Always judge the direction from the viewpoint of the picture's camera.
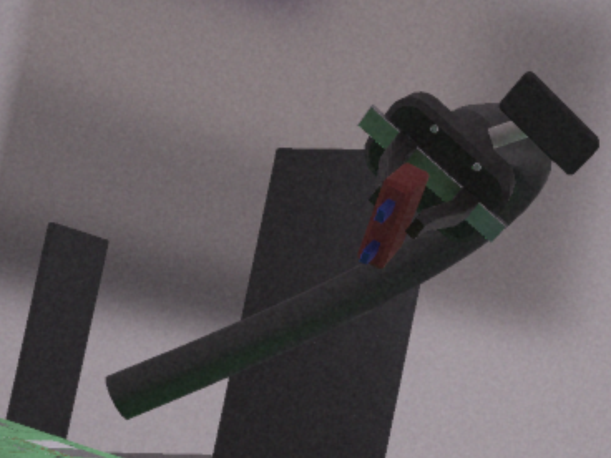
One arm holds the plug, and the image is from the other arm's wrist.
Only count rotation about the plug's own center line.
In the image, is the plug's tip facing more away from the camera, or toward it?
toward

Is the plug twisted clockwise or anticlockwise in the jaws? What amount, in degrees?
anticlockwise, 16.7°

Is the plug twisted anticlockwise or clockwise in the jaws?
anticlockwise
